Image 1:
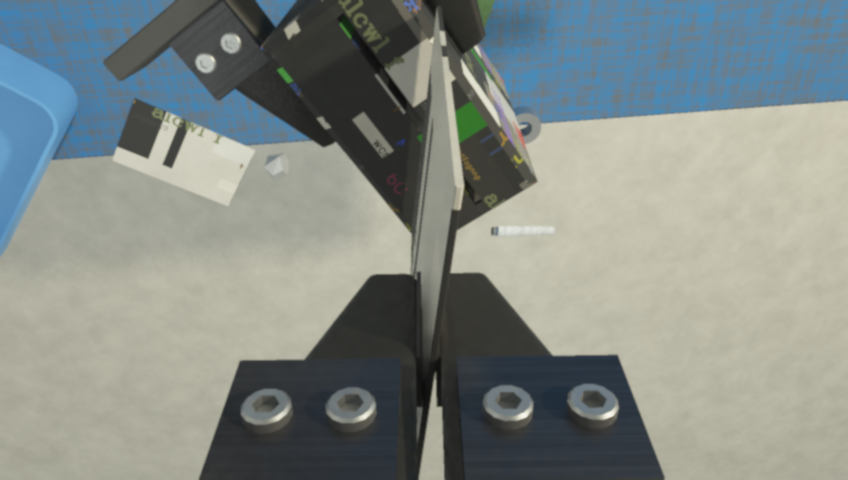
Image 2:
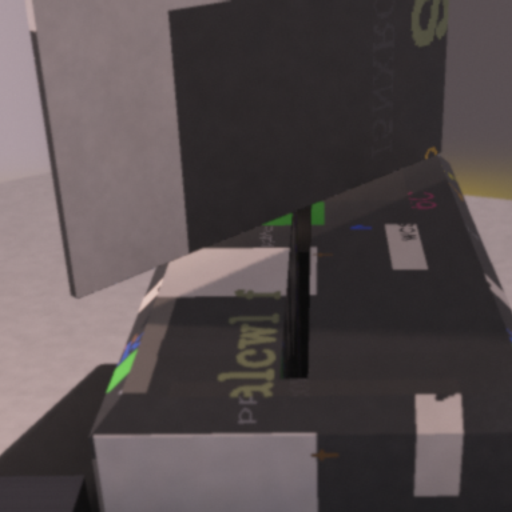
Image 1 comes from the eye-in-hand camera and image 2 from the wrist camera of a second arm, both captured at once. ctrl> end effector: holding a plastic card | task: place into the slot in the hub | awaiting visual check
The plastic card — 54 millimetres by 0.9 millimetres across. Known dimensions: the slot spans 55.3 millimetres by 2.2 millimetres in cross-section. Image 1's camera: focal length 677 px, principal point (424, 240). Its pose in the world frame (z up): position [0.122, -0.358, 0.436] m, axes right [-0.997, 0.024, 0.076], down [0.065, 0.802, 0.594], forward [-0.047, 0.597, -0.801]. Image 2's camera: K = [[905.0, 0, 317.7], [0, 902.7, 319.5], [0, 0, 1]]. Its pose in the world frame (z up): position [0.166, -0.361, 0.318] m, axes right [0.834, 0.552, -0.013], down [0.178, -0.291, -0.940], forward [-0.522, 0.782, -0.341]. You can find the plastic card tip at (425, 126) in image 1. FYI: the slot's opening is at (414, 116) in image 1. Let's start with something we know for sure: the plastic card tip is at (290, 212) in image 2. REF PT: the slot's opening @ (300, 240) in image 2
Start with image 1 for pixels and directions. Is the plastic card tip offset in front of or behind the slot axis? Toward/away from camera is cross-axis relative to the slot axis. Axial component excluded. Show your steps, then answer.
Image 1: tip at (425, 126), slot at (414, 116)
Image 2: tip at (290, 212), slot at (300, 240)
Let g be the gap along the axis, d the offset away from image 1's camera, and s the offset to the right in image 1
s ≈ 2.5 mm
In image 1 it looks 2.3 mm out along the axis: 0.35 g + 0.94 d - 0.02 s = 2.3
In image 2 it looks 3.0 mm out along the axis: 0.93 g + 0.3 d + 0.23 s = 3.0
Solving: g = 2.0 mm, d = 1.7 mm
So: behind
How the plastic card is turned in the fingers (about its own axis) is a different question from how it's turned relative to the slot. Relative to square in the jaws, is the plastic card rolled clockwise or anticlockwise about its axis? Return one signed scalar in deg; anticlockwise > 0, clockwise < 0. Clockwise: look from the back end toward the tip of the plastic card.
-7
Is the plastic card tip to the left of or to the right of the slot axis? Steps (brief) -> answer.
Tip at (425, 126), slot at (414, 116)
Gap along the axis ≈ 2.0 mm
Pushed straight in, it lands at (425, 123)
Its miss has a component of 10.7 px to the right
Scale that way ≈ 4.31 px/mm
Offset = 10.7 / 4.31 = 2.5 mm
So: right
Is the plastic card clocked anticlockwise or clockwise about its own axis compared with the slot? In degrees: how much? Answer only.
clockwise, 41 degrees
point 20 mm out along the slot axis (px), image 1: (413, 150)
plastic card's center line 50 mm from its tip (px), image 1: (426, 236)
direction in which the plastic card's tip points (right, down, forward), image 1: [0.00, -0.51, 0.86]
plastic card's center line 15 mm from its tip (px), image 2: (286, 66)
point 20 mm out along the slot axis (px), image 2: (295, 39)
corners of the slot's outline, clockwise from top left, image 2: (296, 160), (312, 160), (308, 377), (279, 377)
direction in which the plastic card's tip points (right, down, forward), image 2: [0.01, 0.89, 0.46]
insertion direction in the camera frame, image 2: [0.01, 0.89, 0.46]
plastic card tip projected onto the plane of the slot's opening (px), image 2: (291, 230)
